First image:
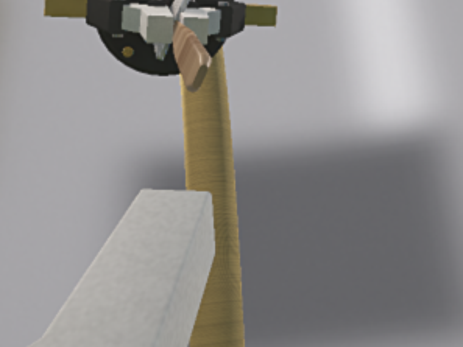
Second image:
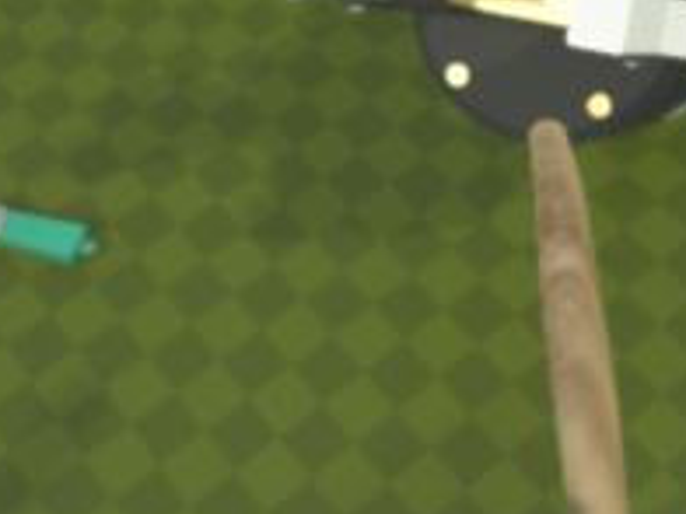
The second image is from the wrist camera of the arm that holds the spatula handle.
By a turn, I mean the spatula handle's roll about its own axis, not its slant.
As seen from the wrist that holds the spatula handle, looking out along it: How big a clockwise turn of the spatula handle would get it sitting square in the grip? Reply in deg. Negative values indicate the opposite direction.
+19
